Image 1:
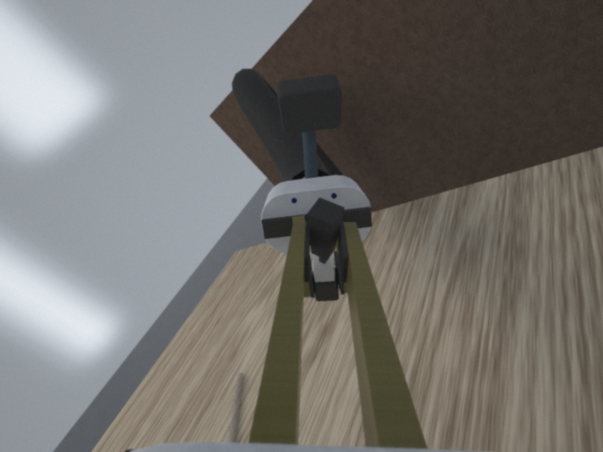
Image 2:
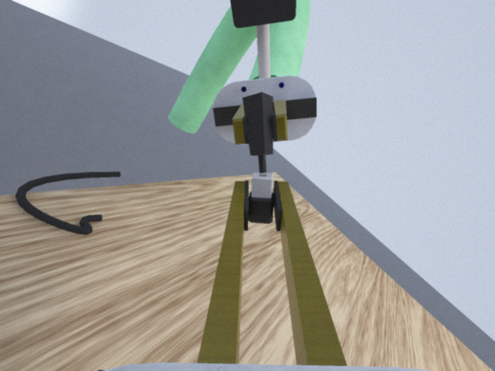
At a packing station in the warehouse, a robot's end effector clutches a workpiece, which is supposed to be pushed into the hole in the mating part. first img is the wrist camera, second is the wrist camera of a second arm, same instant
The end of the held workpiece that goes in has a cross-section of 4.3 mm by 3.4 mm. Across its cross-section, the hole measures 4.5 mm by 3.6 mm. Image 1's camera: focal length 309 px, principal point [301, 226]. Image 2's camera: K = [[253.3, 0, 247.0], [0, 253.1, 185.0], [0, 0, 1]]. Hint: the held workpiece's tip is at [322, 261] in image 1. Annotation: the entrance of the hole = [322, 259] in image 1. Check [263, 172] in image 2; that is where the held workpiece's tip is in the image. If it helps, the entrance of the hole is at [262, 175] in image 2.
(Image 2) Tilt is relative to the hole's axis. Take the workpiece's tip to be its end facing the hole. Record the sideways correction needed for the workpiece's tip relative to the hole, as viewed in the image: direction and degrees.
Left, 7°
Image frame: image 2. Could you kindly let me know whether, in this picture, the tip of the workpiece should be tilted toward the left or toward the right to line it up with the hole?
The tip should be tilted toward the left.
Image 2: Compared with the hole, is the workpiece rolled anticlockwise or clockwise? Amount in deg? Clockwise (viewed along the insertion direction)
Hard to tell from this view: somewhere between 44 degrees clockwise and 2 degrees anticlockwise. I'd look again from closer, or from another side.
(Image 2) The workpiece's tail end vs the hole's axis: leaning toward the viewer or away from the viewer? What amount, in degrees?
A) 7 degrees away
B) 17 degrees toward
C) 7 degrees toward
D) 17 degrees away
D
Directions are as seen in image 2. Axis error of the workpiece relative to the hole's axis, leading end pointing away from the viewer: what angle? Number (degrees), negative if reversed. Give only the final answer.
-17
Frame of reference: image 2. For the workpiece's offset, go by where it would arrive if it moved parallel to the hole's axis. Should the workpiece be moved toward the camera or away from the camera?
toward the camera
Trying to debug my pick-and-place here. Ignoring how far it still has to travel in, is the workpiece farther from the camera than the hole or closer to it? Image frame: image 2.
Farther
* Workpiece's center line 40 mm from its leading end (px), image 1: [325, 214]
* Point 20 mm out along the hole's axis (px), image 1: [319, 231]
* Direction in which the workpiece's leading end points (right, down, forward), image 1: [0.02, 0.62, 0.78]
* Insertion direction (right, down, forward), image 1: [0.14, 0.82, 0.56]
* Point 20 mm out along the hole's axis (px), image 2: [264, 139]
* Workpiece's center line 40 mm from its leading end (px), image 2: [258, 101]
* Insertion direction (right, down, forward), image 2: [-0.02, 0.94, 0.34]
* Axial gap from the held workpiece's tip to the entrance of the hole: 0.8 mm
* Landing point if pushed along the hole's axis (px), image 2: [262, 174]
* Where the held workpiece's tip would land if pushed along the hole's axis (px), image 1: [322, 262]
